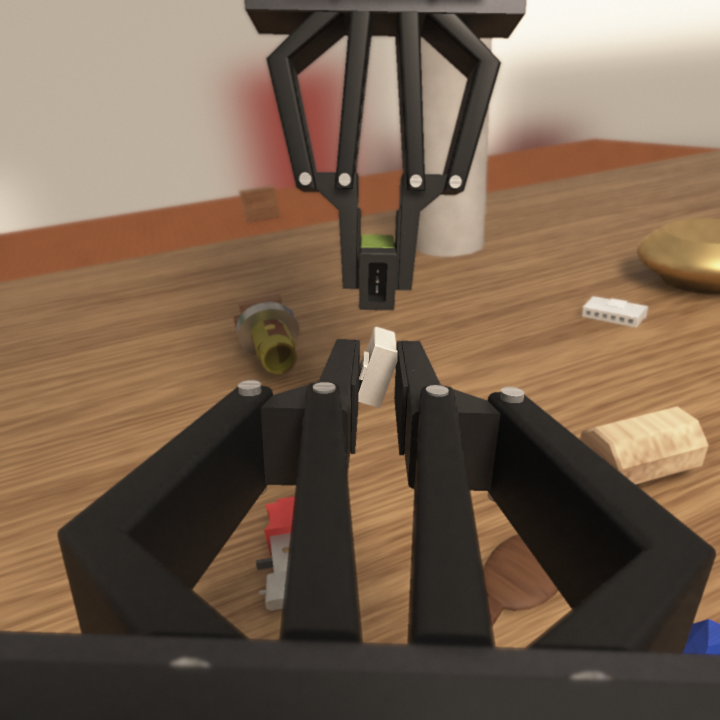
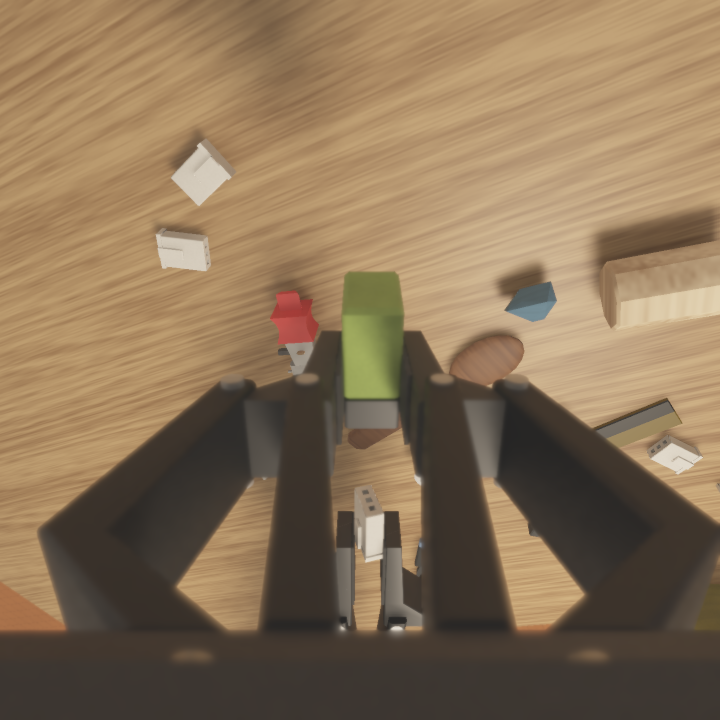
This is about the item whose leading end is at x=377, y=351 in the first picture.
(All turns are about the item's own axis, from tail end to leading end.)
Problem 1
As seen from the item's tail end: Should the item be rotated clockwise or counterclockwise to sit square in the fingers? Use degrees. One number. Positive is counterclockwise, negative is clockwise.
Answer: 16.6
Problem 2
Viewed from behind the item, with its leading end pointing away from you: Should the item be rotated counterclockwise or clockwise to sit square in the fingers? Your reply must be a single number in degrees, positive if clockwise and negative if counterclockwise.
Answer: -16.6
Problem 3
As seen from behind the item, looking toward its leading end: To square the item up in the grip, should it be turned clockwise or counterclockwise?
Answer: counterclockwise
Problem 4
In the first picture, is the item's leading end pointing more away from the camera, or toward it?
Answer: away
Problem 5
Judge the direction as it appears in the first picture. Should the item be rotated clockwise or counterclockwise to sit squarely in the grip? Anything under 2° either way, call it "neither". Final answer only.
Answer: counterclockwise
